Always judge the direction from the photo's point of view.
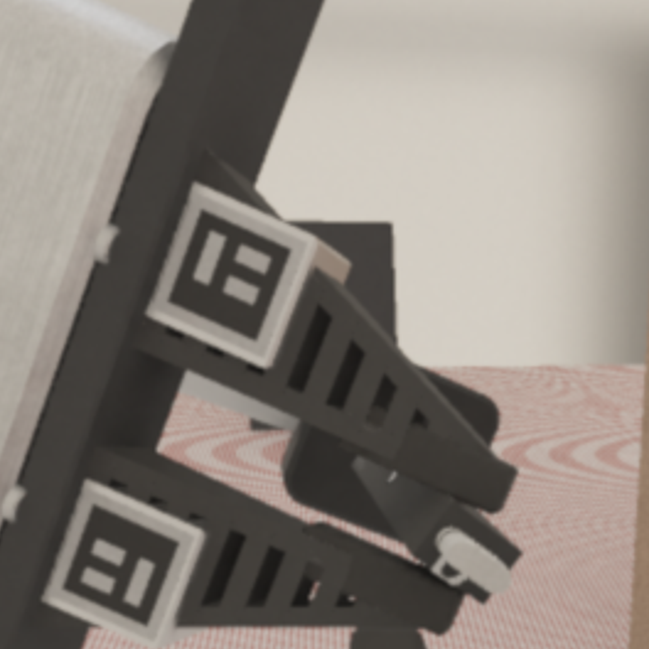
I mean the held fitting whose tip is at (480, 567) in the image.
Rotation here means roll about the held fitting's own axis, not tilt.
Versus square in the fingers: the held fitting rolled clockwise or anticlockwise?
Clockwise
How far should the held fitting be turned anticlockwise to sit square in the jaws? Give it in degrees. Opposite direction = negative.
13.9
